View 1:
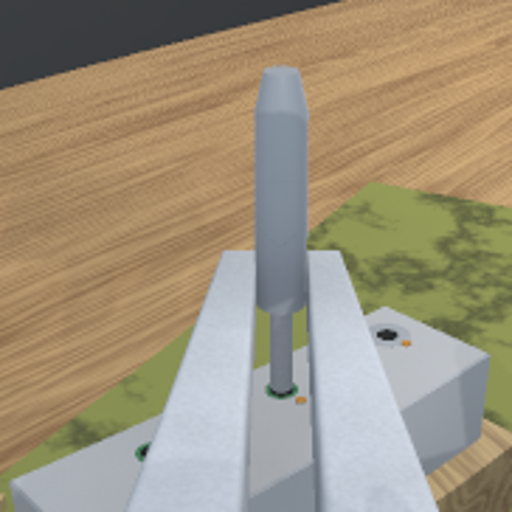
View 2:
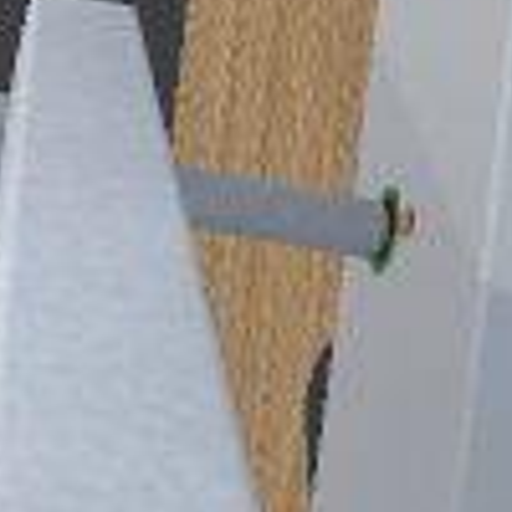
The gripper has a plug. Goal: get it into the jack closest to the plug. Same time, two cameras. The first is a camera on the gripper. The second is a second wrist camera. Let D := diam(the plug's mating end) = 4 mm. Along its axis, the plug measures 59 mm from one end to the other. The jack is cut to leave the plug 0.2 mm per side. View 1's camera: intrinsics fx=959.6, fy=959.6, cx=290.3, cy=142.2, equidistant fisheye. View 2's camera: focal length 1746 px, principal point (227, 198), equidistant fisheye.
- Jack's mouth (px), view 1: (281, 389)
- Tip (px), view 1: (281, 388)
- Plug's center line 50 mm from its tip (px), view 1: (281, 124)
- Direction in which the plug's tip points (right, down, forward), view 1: [0.00, 0.94, 0.33]
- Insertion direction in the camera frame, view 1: [0.00, 0.94, 0.33]
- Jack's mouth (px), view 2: (384, 230)
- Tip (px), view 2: (382, 230)
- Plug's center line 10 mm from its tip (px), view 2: (237, 205)
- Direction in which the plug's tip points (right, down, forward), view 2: [0.96, 0.17, 0.21]
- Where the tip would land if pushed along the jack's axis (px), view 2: (384, 231)
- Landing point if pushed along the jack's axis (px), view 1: (281, 389)
